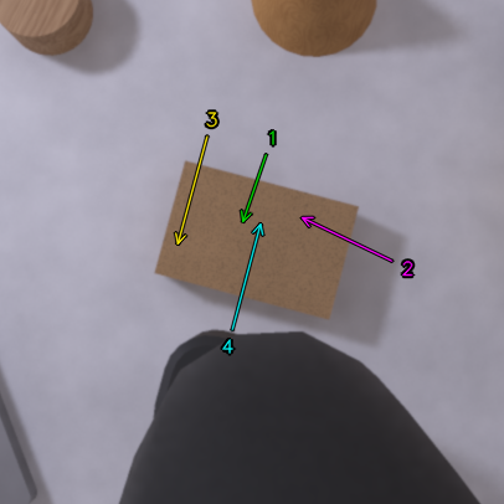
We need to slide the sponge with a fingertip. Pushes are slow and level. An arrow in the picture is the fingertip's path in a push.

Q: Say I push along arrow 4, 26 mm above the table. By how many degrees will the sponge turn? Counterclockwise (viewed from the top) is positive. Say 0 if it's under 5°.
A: 0
